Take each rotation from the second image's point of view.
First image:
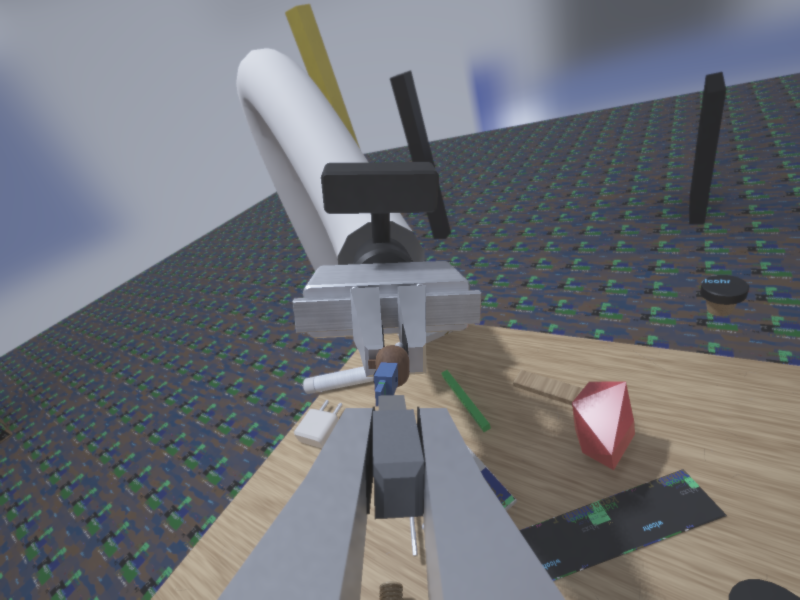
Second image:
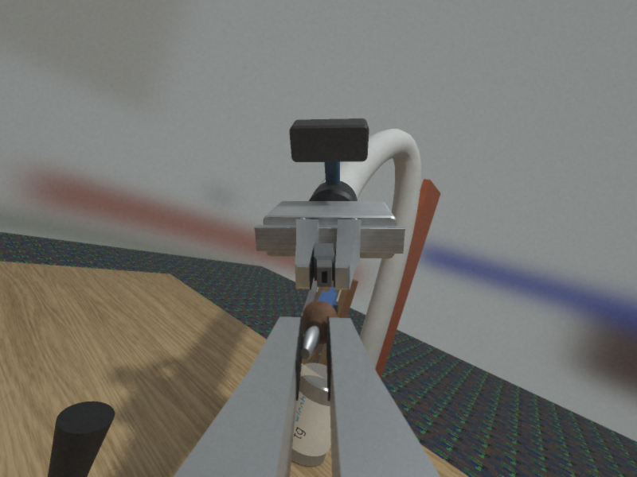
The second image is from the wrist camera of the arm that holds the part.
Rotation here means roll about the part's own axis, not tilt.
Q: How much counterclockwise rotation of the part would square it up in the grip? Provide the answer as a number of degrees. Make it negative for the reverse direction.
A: 0
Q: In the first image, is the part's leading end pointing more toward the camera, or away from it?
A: toward
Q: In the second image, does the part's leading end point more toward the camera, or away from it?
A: away
